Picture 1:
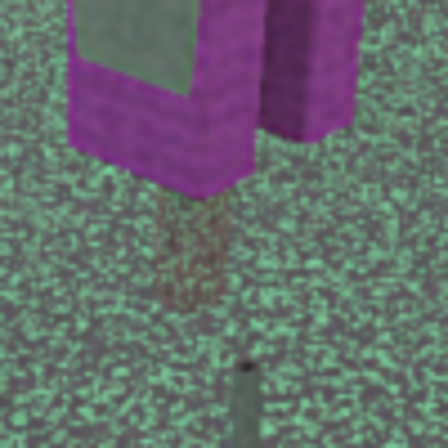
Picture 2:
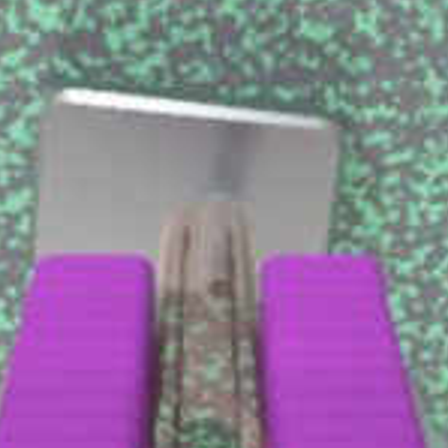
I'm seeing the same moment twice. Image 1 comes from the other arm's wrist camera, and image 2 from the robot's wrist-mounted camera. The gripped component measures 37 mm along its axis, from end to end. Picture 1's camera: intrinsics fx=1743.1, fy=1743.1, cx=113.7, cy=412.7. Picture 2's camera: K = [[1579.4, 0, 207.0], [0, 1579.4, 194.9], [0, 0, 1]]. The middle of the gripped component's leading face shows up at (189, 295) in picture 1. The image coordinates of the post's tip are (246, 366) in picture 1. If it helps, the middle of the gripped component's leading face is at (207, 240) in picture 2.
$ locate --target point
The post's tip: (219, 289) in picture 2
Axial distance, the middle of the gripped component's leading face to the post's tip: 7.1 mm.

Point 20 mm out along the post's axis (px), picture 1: (248, 204)
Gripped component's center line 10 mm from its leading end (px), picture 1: (193, 216)
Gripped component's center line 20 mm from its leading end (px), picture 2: (207, 339)
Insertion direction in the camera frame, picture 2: [0.00, -0.30, 0.95]
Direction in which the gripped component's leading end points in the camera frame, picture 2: [0.00, -0.36, 0.93]
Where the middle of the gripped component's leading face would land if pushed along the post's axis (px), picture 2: (207, 215)
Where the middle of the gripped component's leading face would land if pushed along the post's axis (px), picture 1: (189, 350)
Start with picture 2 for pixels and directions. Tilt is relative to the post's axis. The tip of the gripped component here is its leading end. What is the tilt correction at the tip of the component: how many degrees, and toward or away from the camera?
4° away from the camera
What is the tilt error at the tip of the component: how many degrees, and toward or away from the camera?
4° toward the camera
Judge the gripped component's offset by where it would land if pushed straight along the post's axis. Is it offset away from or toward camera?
Toward
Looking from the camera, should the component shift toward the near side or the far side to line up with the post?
Far side
